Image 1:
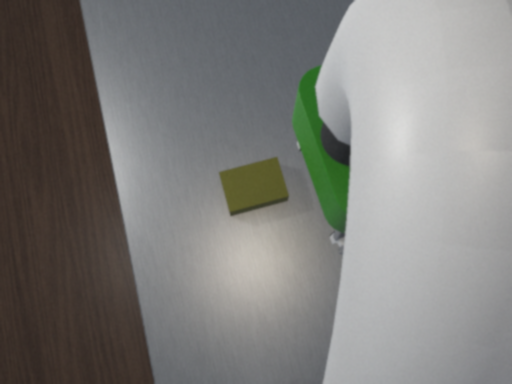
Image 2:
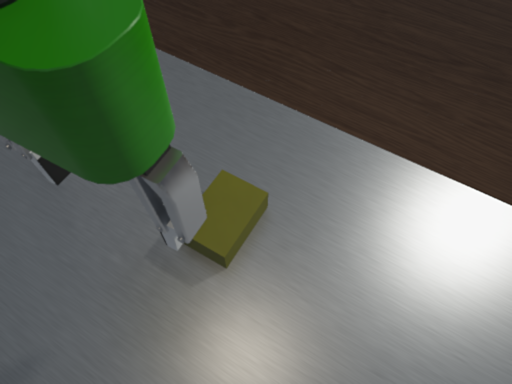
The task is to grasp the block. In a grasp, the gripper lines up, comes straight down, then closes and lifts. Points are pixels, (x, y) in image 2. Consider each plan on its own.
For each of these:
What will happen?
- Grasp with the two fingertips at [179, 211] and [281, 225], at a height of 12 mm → It's held firmly, and lifts cleanly.
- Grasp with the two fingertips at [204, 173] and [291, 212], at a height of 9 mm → It's held firmly, and lifts cleanly.
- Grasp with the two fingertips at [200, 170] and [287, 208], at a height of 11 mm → It's held firmly, and lifts cleanly.
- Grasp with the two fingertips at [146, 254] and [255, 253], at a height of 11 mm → It slips out as the fingers close.
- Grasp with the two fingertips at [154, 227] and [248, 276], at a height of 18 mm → It's held firmly, and lifts cleanly.
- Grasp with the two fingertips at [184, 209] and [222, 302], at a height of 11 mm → It slips out as the fingers close.
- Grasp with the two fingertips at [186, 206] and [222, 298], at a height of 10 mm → It slips out as the fingers close.
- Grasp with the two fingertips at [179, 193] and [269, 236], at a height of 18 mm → It's held firmly, and lifts cleanly.
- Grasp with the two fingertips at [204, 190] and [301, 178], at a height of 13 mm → It slips out as the fingers close.
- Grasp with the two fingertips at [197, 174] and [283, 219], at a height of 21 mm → It's held firmly, and lifts cleanly.
